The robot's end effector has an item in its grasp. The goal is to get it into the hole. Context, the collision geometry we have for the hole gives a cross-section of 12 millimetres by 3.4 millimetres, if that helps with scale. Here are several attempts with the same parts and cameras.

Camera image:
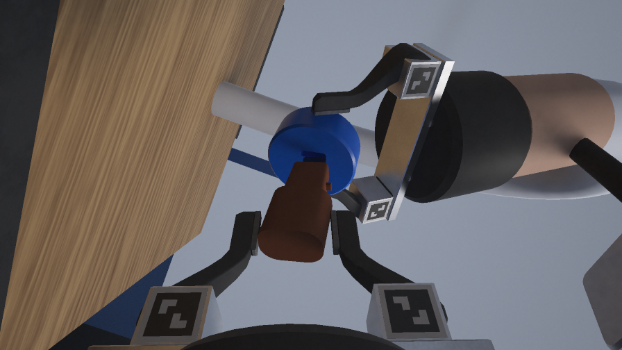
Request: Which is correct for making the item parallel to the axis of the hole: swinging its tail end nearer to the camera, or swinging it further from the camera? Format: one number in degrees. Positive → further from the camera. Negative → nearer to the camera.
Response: 1.1
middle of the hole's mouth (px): [313, 154]
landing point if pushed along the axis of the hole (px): [316, 156]

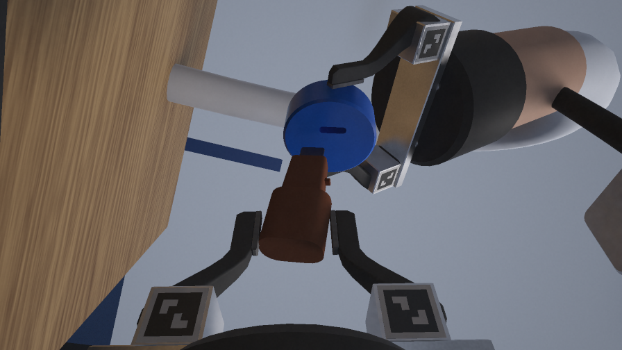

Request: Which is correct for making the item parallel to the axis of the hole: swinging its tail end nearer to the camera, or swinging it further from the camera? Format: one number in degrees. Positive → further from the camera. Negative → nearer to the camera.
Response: -5.7

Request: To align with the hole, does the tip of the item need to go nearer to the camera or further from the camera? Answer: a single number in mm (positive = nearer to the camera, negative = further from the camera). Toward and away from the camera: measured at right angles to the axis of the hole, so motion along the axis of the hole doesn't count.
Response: 6
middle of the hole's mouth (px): [332, 130]
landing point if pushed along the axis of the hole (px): [313, 139]

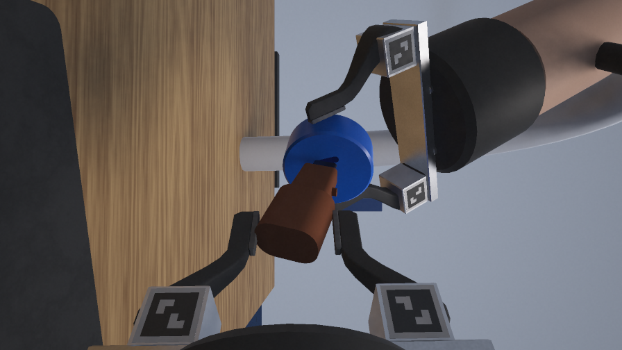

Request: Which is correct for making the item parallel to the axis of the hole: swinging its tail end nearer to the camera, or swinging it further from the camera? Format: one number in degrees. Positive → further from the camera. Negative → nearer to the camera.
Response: 0.8

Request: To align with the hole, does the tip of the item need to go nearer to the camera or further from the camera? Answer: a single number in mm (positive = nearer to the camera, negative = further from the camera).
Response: 0
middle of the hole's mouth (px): [325, 161]
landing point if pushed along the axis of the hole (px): [325, 161]

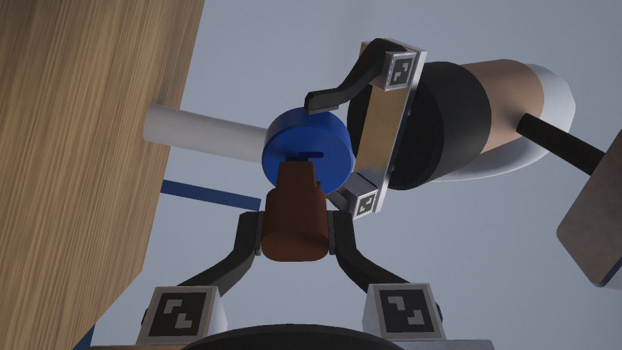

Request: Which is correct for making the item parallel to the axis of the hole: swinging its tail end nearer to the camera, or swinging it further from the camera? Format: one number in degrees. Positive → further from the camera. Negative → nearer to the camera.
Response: -2.0

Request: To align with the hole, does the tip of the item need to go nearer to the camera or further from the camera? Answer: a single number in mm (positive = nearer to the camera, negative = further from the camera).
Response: 2
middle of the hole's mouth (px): [310, 154]
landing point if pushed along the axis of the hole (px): [296, 157]

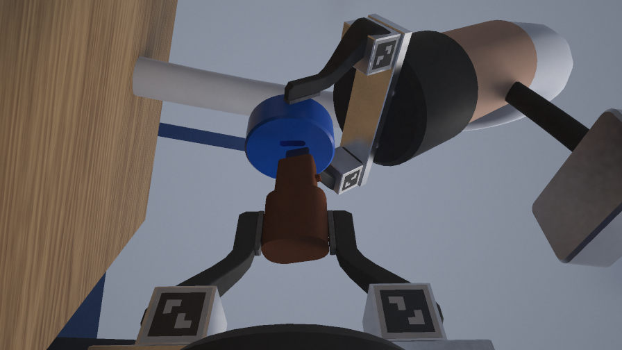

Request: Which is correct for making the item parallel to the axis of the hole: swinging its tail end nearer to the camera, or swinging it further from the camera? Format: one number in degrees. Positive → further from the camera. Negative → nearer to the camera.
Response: 0.0

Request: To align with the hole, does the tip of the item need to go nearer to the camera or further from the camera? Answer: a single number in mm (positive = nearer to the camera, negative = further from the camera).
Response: -1
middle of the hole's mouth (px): [292, 143]
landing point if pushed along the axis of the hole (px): [297, 141]

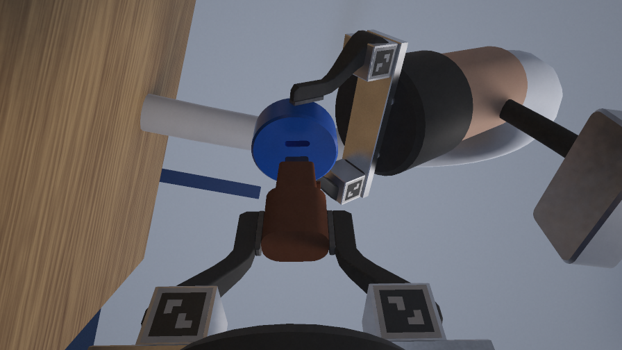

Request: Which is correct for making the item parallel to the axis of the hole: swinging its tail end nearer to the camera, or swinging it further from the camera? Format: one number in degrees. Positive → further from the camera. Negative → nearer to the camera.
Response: 0.0

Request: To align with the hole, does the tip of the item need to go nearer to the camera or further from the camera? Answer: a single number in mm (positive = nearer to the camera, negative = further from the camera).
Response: 0
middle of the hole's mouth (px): [297, 143]
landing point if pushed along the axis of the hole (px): [297, 143]

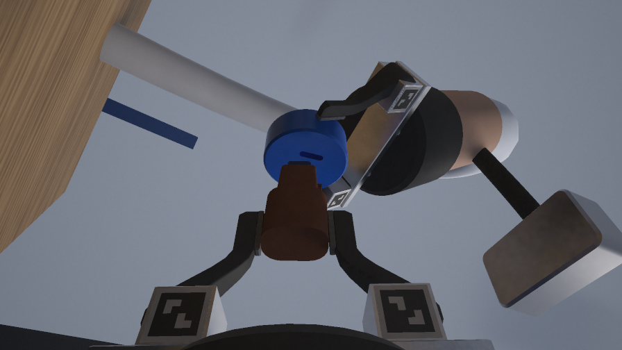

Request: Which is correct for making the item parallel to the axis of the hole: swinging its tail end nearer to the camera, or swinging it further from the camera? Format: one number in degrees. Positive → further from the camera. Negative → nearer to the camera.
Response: 9.5

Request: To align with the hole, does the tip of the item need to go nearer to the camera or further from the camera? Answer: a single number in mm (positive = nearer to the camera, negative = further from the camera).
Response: -5
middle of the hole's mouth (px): [311, 156]
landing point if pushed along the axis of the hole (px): [300, 147]

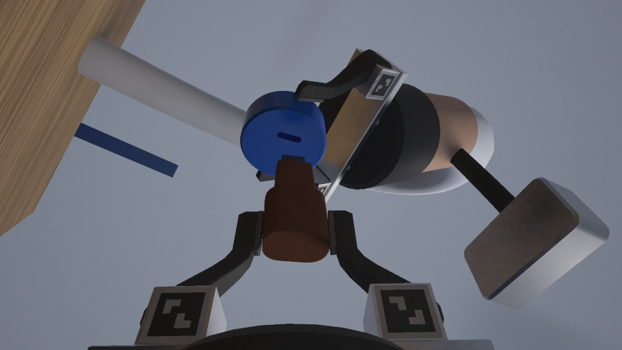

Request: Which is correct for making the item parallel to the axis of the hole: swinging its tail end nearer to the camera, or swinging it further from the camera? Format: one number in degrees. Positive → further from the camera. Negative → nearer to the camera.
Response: -0.6

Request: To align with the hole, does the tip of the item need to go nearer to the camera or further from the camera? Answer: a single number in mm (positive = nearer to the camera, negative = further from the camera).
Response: 1
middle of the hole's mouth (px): [289, 137]
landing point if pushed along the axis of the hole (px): [293, 138]
